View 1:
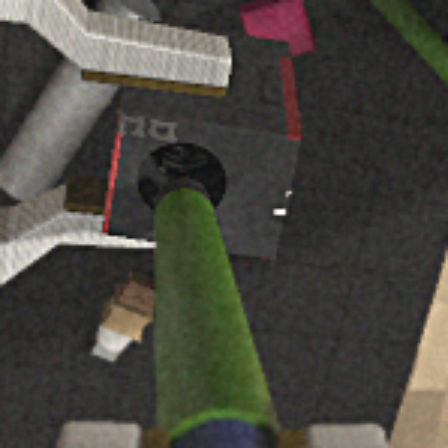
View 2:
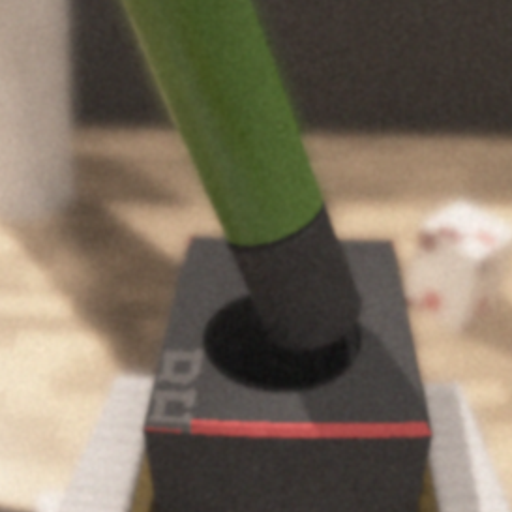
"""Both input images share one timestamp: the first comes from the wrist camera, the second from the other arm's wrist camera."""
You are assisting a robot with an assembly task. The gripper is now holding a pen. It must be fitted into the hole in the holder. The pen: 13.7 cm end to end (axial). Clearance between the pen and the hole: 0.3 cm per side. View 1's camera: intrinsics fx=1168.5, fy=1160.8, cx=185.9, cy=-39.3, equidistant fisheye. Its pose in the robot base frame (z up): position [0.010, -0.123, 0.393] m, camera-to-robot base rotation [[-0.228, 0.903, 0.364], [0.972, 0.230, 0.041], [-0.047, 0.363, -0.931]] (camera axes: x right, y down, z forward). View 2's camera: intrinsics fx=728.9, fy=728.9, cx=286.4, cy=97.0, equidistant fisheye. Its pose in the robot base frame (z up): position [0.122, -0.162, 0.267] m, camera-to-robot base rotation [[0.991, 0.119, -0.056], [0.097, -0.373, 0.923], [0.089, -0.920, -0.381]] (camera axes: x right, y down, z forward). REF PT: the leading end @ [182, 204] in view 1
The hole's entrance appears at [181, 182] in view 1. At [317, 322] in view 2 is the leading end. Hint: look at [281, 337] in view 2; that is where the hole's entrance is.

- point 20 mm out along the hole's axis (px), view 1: [177, 239]
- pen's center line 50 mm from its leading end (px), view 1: [191, 265]
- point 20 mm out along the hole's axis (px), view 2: [284, 161]
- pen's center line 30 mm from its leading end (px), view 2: [206, 49]
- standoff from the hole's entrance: 1 mm
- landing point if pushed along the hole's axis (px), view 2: [317, 333]
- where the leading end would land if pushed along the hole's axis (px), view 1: [182, 200]
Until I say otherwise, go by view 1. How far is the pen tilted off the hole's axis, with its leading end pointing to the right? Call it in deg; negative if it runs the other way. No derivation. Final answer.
-2.1
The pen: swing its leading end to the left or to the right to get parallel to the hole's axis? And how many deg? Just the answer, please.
right, 2.1°
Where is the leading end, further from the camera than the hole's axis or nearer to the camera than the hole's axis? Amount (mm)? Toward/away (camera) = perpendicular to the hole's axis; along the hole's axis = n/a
further, 4 mm
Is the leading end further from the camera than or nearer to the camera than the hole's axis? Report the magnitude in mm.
further, 4 mm
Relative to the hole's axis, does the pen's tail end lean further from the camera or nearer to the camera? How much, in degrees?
nearer, 19.6°
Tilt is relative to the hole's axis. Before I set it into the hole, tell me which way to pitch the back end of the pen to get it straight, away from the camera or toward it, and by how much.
Away from the camera by 19.6°
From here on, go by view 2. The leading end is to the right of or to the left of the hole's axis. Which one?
right
